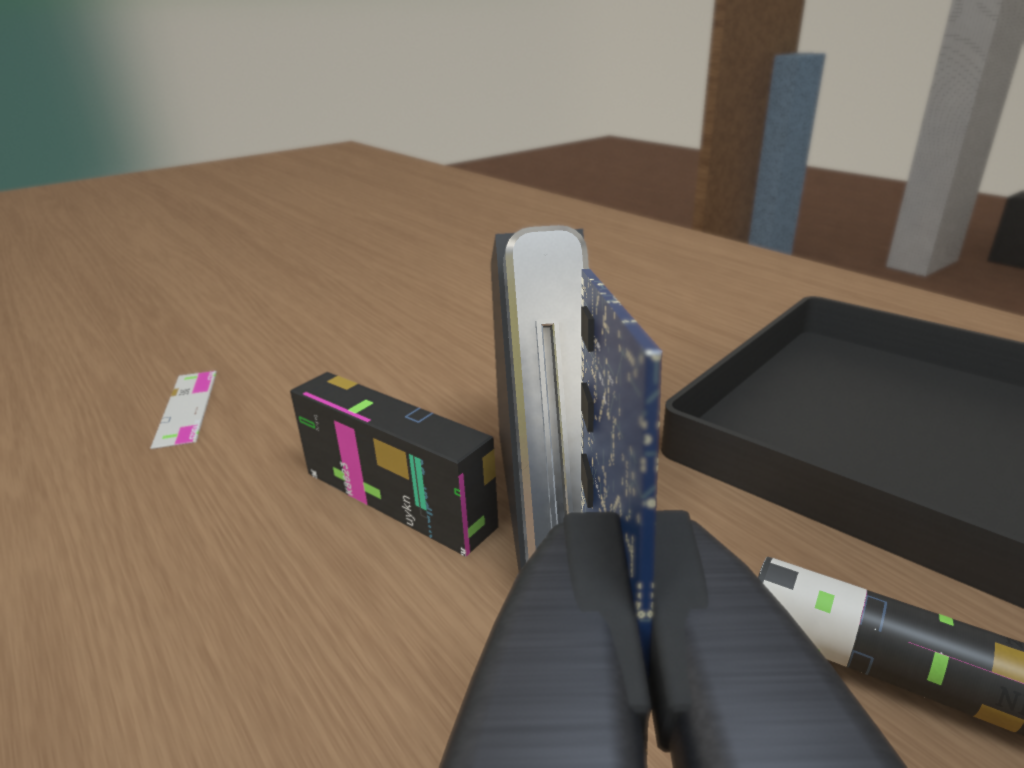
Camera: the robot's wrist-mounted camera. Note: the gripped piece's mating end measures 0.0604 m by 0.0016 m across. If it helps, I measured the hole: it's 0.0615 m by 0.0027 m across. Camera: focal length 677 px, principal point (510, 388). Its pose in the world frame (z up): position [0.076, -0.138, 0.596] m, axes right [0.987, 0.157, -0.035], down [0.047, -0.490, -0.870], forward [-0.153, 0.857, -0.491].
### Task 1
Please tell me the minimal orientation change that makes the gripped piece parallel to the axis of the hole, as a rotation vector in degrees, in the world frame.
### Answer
[-18, -2, 4]

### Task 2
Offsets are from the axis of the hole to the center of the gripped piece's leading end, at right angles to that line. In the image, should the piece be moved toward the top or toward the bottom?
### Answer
Bottom

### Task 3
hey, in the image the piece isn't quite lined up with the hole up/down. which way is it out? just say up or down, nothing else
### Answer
up

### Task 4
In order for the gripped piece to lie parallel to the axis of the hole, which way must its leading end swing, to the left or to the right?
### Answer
left

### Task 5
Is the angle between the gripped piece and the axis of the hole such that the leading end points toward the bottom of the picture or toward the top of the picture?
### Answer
up

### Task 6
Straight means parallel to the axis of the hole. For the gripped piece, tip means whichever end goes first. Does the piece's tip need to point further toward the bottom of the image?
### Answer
Yes

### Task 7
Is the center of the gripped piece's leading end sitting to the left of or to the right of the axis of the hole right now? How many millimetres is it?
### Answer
left, 0.9 mm

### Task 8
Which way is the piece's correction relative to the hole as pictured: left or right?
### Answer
Right

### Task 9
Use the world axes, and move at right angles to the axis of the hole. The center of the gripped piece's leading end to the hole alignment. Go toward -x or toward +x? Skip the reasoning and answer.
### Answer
+x

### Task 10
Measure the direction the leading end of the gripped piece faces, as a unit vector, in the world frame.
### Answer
[-0.16, 0.96, -0.21]

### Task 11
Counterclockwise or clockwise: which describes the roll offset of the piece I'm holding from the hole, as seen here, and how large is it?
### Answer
Clockwise, 2°.

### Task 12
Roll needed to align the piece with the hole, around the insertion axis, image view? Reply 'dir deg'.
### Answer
ccw 2
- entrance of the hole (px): (556, 435)
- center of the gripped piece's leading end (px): (585, 419)
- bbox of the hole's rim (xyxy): [542, 324, 569, 546]
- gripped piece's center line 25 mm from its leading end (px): (600, 470)
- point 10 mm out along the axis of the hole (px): (561, 437)
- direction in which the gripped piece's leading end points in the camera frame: [0.00, -0.29, 0.96]
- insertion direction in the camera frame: [-0.06, 0.02, 1.00]

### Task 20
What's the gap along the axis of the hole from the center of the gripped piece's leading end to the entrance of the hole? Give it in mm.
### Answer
Unclear when looking along the axis: roughly 49 to 69 mm. A look from the side would settle it.
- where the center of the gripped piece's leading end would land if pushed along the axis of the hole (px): (552, 414)
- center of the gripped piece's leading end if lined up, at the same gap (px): (589, 449)
